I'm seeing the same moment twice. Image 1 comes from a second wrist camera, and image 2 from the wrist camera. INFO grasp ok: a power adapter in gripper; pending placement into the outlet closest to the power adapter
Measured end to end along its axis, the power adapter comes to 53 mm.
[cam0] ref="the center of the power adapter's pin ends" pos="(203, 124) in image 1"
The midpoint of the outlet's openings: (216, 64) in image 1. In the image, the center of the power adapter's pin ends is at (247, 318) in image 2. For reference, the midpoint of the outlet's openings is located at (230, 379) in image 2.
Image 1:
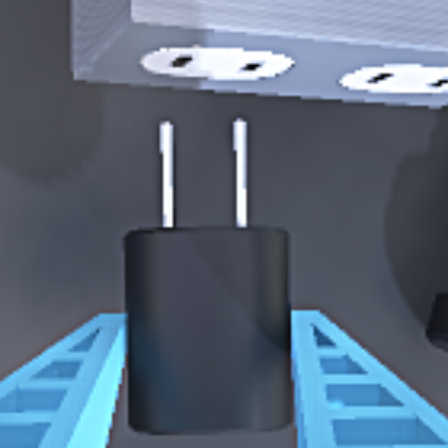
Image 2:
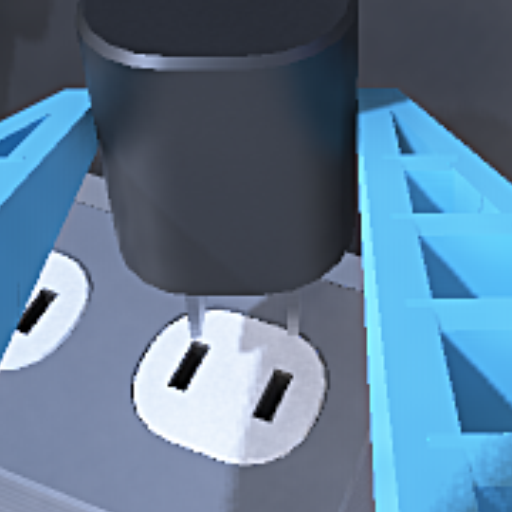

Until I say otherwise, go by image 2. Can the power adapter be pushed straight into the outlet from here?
Not yet. Turn the power adapter 21.3° clockwise, as seen from its rear end. Shift the power adapter 2.8 mm left and 2.4 mm to the near side. Then guide it straight in.
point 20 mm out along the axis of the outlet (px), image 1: (217, 181)
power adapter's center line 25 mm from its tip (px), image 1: (207, 267)
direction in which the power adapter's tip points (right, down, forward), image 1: [-0.02, -1.00, -0.03]
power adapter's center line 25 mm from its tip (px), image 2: (235, 186)
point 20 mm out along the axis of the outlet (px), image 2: (223, 285)
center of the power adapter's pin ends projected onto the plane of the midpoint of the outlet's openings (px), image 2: (249, 362)
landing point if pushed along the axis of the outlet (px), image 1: (203, 68)
